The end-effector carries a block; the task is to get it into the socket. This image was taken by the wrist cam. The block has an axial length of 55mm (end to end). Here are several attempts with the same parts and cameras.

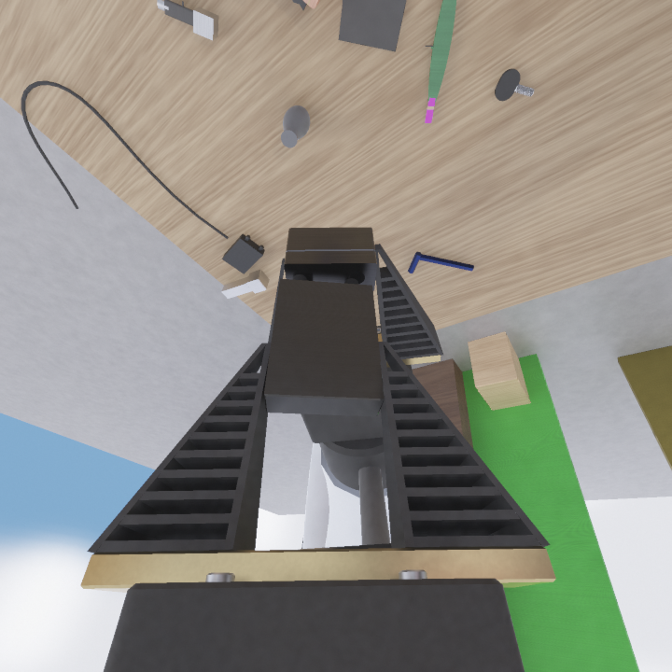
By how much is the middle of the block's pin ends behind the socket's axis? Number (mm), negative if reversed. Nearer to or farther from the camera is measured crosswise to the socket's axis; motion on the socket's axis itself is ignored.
1.1

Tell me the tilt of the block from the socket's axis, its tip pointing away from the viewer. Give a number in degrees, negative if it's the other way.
0

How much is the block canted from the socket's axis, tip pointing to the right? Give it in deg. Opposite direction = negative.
0

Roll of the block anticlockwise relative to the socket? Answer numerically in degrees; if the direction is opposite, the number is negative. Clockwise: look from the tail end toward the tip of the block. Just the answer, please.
-6
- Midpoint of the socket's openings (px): (330, 278)
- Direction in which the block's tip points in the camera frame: [-0.01, -0.78, 0.63]

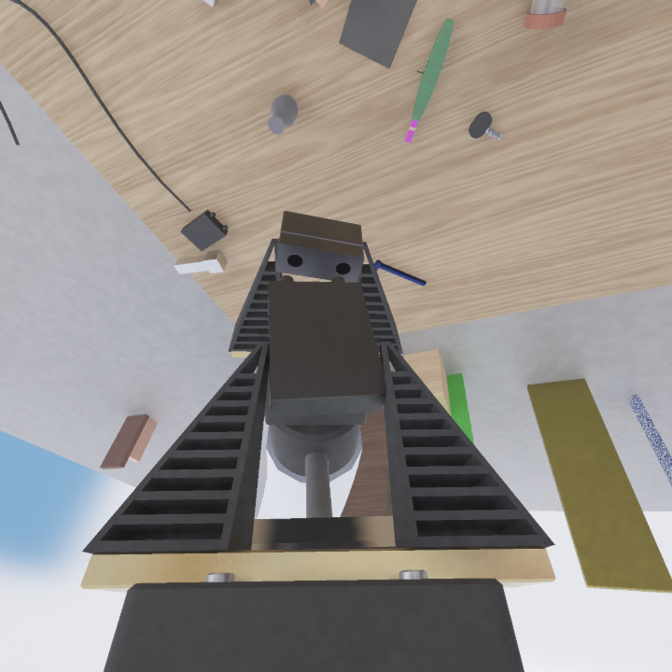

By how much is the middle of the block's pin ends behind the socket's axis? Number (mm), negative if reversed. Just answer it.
-1.4

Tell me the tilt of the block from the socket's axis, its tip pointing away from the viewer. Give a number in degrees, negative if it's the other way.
-1

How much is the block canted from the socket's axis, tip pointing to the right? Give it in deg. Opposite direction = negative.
-7

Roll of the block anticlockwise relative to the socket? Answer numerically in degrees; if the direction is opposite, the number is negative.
4
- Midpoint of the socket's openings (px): (319, 264)
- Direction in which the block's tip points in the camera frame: [-0.14, -0.78, 0.61]

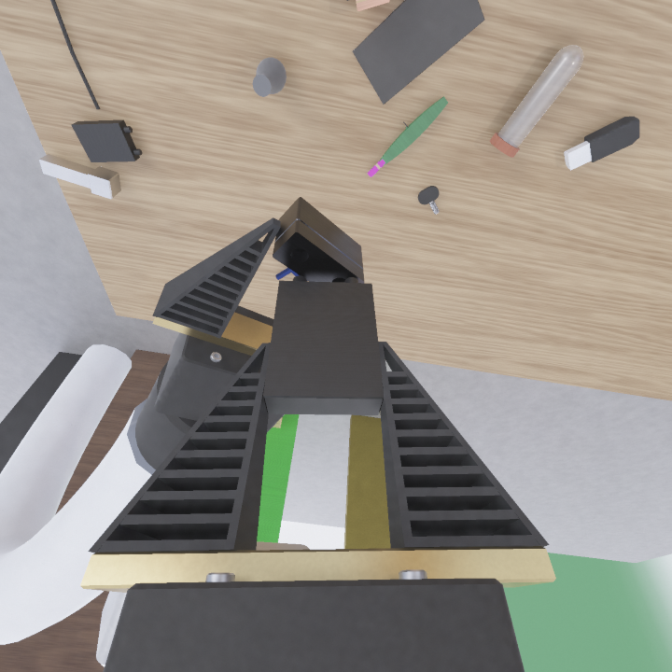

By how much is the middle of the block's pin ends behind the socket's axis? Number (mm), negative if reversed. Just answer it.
4.6

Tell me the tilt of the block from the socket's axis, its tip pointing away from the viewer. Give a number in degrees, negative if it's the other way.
0

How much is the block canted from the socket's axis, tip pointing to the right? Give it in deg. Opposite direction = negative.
0

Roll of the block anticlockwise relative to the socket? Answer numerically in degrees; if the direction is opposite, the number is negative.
41
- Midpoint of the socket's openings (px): (320, 270)
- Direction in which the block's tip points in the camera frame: [-0.01, -0.78, 0.63]
